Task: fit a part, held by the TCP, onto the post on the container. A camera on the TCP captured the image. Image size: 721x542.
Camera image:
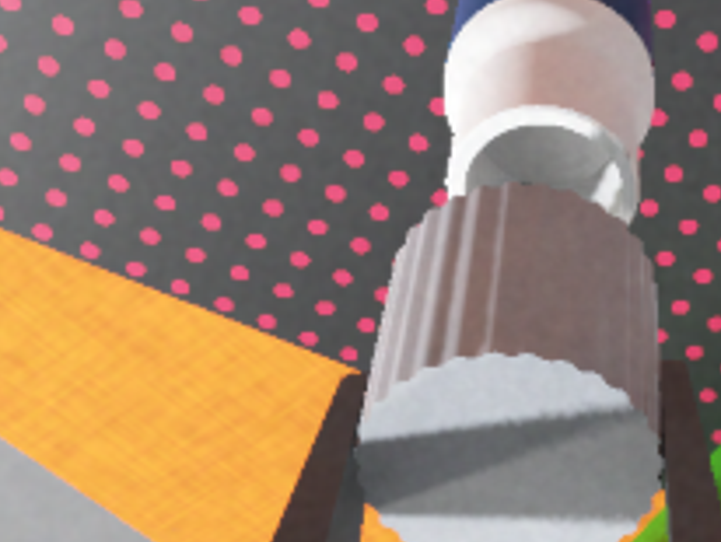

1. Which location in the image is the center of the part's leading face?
x=525, y=293

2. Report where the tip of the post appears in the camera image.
x=543, y=192

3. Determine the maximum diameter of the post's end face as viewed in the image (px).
185 px

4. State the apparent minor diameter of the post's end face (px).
154 px

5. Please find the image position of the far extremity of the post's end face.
x=537, y=266

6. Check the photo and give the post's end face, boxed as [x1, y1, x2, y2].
[450, 111, 635, 266]

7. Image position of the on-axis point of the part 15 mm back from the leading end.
x=517, y=379

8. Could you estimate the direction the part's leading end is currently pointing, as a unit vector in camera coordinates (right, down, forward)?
[-0.05, -0.61, 0.79]

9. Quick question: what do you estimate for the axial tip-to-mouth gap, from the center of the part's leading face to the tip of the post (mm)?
17 mm

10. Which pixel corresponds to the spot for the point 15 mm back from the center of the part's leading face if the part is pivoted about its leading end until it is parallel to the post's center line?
x=518, y=379

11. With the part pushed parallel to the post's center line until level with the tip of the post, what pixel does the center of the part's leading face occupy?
x=531, y=208

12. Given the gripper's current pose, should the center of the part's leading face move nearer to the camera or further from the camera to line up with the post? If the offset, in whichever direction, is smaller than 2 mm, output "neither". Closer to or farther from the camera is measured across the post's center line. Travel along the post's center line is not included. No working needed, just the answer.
Nearer

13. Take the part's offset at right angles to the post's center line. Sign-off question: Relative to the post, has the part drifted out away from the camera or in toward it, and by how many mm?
Out away from the camera, 3 mm

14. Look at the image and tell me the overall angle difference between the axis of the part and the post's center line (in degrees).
0°
